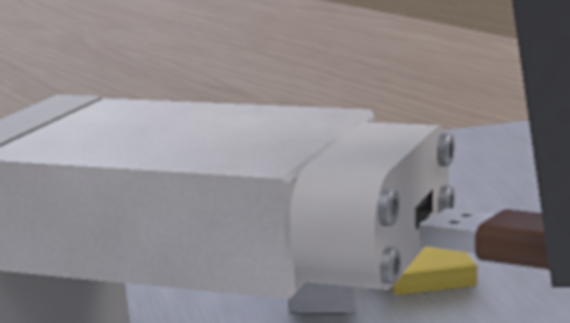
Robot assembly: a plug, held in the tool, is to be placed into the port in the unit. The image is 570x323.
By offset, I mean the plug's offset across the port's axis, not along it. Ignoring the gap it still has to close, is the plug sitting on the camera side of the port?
Yes
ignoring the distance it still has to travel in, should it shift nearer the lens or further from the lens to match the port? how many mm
further from the lens, 2.3 mm
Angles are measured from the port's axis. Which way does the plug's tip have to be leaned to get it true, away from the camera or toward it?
Toward
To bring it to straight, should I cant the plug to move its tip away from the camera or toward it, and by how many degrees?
Tip toward the camera, 10°
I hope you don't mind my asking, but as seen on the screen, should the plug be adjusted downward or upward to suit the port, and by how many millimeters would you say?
Upward, 3.2 mm
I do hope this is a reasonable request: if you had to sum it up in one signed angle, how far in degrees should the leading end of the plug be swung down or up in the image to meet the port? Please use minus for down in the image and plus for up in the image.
-2°
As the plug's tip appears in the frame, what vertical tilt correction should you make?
Tip tilted down
